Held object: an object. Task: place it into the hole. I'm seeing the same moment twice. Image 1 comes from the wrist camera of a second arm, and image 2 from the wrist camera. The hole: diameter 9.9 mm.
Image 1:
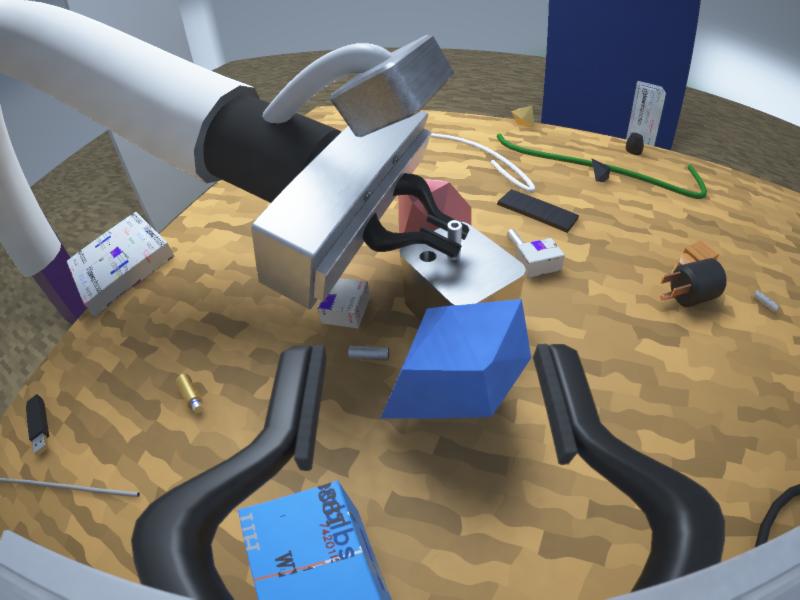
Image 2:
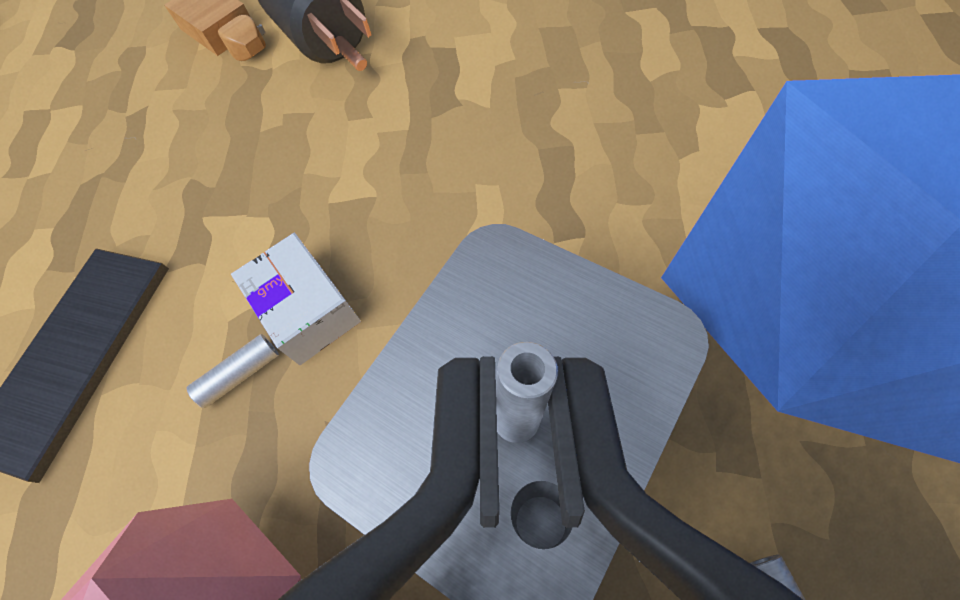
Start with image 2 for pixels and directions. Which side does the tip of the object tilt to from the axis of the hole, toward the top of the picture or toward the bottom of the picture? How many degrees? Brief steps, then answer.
Tip at (516, 419)
20 mm back along its center line: (526, 376)
If it were straight, that would be at (511, 384)
The difference has a component of 7.6 px toward the top of the picture
At about 7.41 px/mm, that's 7.6 / 7.41 = 1.0 mm
Its top leans asin(1.0 / 20) = 3° that way, so its tip points toward the bottom of the picture
Final answer: 3° down
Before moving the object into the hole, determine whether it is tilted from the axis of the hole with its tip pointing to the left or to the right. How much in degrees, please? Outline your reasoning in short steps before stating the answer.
Tip at (516, 419)
20 mm back along its center line: (526, 376)
If it were straight, that would be at (511, 384)
The difference has a component of 15.2 px to the right
At about 7.68 px/mm, that's 15.2 / 7.68 = 2.0 mm
Its top leans asin(2.0 / 20) = 6° that way, so its tip points to the left
Final answer: 6° left
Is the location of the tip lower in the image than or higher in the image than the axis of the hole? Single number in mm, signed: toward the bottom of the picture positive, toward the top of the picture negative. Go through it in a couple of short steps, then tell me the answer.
Tip at (516, 419), hole at (542, 514)
Gap along the axis ≈ 2.3 mm
Pushed straight in, it lands at (516, 422)
Its miss has a component of 91.6 px toward the top of the picture
Scale that way ≈ 6.41 px/mm
Offset = 91.6 / 6.41 = 14.3 mm
Final answer: -14.3
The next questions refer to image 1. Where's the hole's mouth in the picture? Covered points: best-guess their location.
(427, 256)
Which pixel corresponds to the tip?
(453, 255)
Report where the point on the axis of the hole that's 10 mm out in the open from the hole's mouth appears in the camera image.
(427, 242)
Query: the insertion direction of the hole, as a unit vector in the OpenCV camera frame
[0.08, 0.69, 0.72]
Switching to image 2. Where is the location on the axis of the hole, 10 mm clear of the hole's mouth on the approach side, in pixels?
(542, 509)
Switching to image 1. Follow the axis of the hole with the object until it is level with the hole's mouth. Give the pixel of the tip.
(453, 258)
